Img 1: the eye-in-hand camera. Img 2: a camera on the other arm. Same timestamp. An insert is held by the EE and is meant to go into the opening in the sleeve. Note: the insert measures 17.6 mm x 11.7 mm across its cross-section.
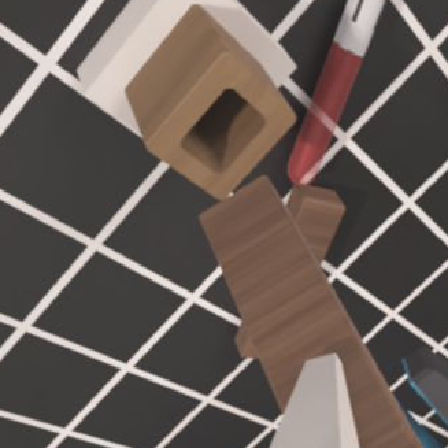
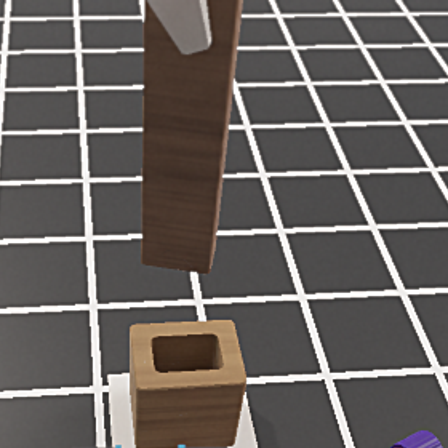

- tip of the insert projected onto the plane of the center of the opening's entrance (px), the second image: (172, 347)
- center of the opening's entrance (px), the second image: (186, 352)
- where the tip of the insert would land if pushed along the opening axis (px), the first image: (207, 138)
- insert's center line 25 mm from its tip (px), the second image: (183, 172)
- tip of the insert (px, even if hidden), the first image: (243, 211)
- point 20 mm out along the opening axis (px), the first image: (245, 172)

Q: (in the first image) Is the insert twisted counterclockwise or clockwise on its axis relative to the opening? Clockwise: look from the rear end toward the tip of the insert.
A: clockwise

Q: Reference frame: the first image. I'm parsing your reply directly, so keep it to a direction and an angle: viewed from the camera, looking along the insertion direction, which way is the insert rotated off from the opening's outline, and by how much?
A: clockwise 17°
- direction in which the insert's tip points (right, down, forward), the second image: [-0.03, 0.64, 0.77]

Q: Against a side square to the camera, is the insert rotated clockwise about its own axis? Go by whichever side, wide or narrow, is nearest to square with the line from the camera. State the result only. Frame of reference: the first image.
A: no
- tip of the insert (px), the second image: (178, 256)
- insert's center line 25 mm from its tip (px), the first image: (277, 278)
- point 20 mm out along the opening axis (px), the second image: (191, 302)
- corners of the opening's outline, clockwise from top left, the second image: (150, 336), (217, 333), (224, 369), (154, 373)
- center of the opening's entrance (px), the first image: (224, 132)

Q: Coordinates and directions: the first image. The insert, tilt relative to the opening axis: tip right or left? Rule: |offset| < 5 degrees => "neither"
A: neither

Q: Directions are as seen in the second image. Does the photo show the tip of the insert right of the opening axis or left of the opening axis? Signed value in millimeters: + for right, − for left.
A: -4.2

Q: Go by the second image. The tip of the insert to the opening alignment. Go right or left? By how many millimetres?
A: 4.2 mm right
